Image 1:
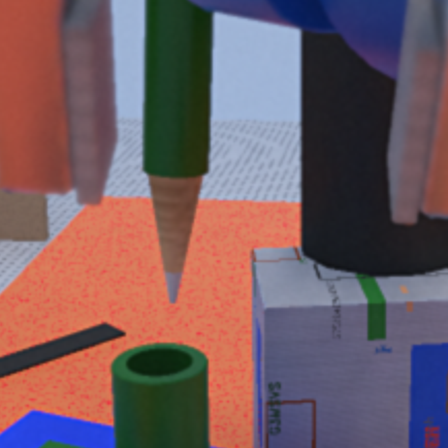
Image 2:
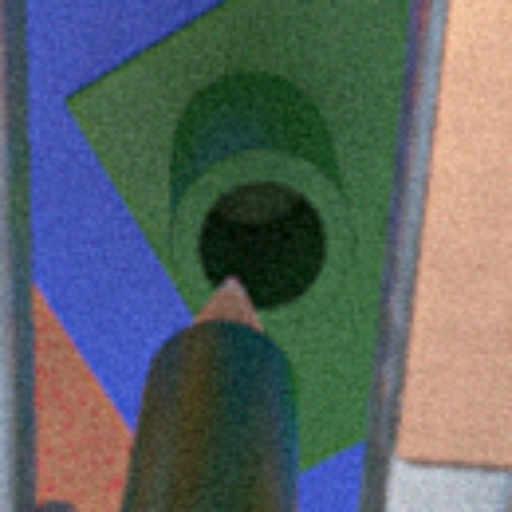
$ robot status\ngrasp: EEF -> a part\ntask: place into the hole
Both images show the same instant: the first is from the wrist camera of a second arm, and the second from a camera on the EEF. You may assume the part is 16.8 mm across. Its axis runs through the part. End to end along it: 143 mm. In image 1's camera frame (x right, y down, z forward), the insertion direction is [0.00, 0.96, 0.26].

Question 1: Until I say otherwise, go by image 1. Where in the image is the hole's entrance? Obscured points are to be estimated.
(159, 361)

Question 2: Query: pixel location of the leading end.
(172, 302)

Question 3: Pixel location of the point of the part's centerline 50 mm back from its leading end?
(177, 110)

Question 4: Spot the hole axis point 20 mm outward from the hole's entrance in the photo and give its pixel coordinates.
(157, 289)

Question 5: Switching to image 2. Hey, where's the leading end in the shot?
(232, 285)

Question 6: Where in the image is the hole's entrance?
(262, 247)

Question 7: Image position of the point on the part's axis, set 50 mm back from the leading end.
(215, 454)

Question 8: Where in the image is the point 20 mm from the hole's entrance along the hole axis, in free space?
(268, 299)

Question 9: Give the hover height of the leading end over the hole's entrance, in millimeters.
15.4 mm

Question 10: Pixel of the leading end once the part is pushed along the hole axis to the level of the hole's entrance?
(229, 245)

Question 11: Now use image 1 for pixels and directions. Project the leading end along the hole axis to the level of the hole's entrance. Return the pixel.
(174, 357)

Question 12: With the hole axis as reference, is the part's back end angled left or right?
right

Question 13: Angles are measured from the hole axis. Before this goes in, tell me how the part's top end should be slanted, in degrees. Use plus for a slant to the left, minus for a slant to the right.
+2.9°

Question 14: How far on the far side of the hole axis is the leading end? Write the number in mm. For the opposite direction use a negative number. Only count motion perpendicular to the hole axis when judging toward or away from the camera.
2.1

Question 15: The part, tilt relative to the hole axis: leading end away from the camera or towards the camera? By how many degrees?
towards, 1.5°

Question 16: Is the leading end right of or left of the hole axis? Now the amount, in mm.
right, 3.9 mm

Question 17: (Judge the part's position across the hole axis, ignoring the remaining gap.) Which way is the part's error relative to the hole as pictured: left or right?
Right
